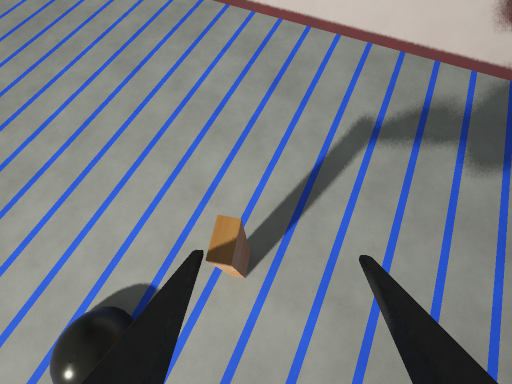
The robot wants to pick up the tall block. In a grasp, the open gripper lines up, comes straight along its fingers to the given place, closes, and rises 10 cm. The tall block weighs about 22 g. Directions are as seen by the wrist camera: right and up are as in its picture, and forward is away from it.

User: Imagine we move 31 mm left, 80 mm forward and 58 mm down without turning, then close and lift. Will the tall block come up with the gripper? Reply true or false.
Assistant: false

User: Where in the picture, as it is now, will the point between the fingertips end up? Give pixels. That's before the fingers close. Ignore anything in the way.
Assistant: (235, 295)

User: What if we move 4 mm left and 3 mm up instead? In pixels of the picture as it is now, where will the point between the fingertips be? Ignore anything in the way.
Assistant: (272, 248)

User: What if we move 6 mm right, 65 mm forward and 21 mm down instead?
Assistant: (279, 259)
